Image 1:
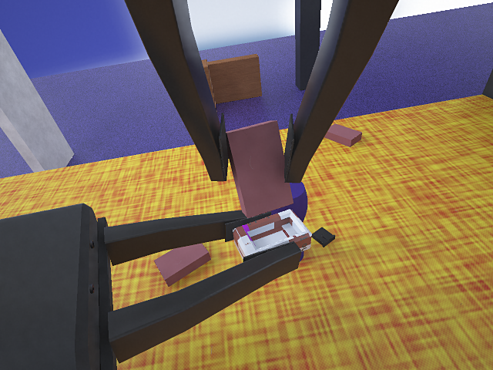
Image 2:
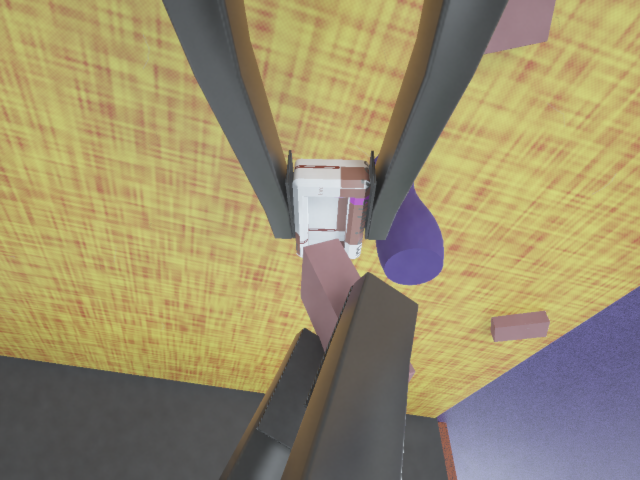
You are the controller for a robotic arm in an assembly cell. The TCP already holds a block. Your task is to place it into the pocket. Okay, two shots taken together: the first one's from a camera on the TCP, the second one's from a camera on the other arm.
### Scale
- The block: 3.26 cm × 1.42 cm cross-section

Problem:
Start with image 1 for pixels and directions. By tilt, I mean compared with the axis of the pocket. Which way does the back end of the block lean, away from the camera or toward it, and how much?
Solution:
Away from the camera, 21.1 degrees.
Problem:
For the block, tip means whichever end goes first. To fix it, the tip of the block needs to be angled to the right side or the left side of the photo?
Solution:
It needs to be angled to the left side.
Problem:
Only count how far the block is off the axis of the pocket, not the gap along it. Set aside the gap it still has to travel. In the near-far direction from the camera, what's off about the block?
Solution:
It's too near the camera.
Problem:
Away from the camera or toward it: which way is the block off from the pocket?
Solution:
toward
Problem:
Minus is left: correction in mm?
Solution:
4.5 mm
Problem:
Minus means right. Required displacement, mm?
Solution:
-4.5 mm
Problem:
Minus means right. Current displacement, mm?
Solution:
4.5 mm
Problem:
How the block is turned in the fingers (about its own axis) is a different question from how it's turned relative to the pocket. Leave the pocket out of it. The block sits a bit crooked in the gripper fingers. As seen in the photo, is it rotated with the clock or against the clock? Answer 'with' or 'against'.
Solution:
against
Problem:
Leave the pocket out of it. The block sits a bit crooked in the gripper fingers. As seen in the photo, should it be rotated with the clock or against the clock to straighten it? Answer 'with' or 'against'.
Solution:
with
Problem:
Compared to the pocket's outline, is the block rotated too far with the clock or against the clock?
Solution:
with
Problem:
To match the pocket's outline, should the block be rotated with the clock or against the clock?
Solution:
against
